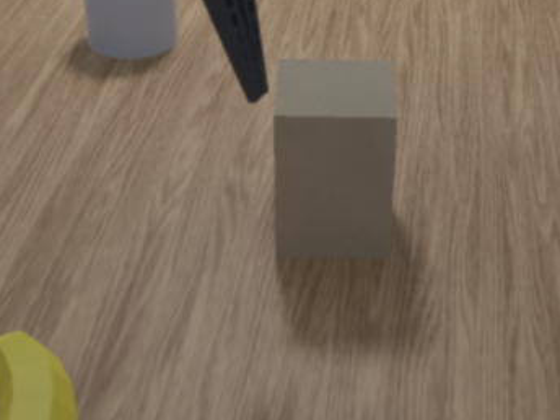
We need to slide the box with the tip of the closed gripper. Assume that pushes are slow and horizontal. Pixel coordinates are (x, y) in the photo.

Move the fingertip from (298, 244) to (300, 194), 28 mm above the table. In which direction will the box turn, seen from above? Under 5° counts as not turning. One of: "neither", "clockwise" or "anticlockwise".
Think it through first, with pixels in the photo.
In the photo, it goes mostly up.
The center of mass is at (333, 157). Projected to the push's height, it's at (333, 183).
The push's line passes left of the center of mass.
Pushing up, left of the center of mass, turns it clockwise.
Answer: clockwise
